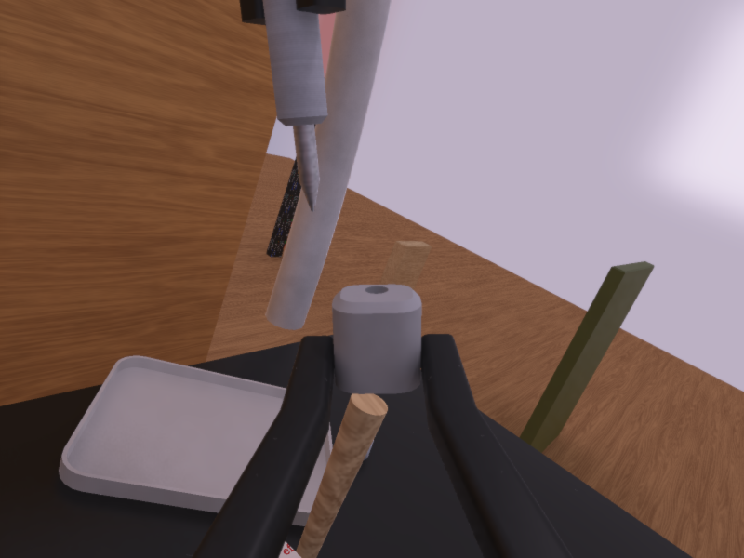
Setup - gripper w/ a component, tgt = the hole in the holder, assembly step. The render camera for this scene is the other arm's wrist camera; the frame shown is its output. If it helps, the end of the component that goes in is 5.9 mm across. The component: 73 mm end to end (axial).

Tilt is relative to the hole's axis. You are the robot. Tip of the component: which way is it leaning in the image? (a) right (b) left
a
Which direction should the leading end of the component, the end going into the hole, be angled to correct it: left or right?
left
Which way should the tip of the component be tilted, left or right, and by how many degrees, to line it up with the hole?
Left, 3 degrees
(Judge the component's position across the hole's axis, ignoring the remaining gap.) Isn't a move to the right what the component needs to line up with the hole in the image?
Yes
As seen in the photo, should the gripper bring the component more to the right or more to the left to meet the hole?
It should bring it more to the right.
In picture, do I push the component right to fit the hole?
Yes
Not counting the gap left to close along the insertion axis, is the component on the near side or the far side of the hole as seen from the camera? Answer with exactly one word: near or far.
far
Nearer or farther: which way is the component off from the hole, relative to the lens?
Farther
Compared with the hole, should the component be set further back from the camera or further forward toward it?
Further forward
